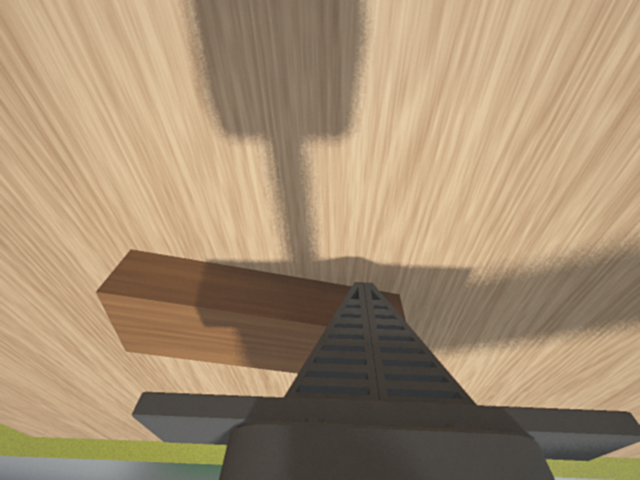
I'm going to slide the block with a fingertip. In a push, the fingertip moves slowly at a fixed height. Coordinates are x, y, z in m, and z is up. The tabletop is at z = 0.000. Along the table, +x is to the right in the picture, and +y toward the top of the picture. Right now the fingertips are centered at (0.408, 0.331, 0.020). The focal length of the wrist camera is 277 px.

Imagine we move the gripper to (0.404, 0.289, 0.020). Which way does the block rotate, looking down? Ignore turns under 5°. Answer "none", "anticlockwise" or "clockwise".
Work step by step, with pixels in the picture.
The push goes from (362, 288) to (345, 342).
In the picture, it goes mostly down.
The center of mass is at (263, 322). Projected to the push's height, it's at (260, 335).
The push's line passes right of the center of mass.
Pushing down, right of the center of mass, turns it clockwise.
Answer: clockwise
